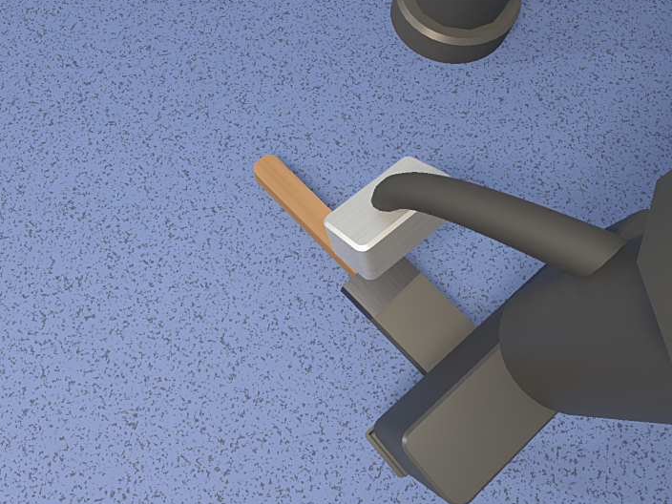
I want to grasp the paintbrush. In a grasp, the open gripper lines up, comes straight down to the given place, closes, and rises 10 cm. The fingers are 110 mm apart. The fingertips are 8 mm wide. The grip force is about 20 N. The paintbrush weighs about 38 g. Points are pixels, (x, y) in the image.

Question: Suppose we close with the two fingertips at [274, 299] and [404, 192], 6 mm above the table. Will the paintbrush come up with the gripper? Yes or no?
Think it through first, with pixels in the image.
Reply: Way in: clear.
The fingers overlap it by 6 mm from their tips.
Width at the pads: 17 mm
Once gripped, the pads press on it head-on.
Weight: about 38 g
Center of mass: [365, 268], 21 mm horizontally from the middle of where it's gripped
The pads can hold that.
Answer: Yes
